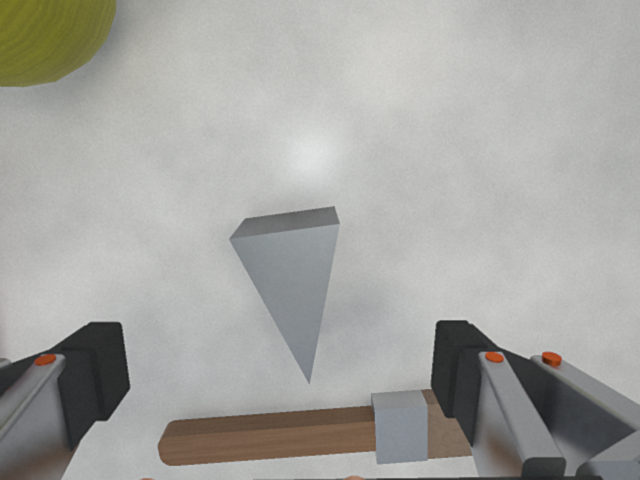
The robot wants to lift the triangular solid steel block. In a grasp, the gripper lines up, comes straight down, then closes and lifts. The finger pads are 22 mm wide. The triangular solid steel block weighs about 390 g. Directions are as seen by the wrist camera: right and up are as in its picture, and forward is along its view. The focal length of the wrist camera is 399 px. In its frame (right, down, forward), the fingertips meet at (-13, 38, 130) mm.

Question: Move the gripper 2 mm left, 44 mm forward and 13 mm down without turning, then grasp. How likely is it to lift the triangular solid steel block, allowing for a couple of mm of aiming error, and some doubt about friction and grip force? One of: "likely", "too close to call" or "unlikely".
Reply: too close to call
